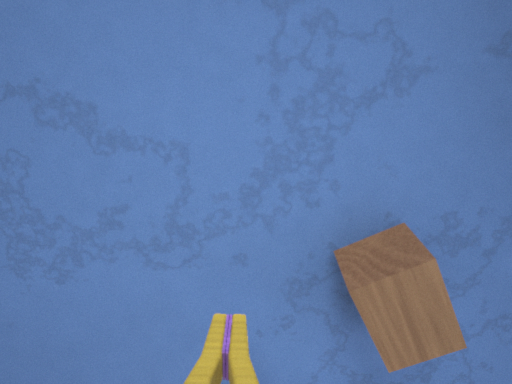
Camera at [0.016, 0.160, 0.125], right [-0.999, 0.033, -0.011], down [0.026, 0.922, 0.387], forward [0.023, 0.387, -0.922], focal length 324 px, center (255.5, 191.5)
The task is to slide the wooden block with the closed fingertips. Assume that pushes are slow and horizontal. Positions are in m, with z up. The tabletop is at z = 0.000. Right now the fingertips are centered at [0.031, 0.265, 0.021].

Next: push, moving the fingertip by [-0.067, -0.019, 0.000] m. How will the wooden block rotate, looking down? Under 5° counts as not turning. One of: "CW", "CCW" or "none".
CW

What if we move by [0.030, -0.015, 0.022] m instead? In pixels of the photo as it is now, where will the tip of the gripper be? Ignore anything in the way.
[135, 345]

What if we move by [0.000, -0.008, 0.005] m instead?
[227, 321]
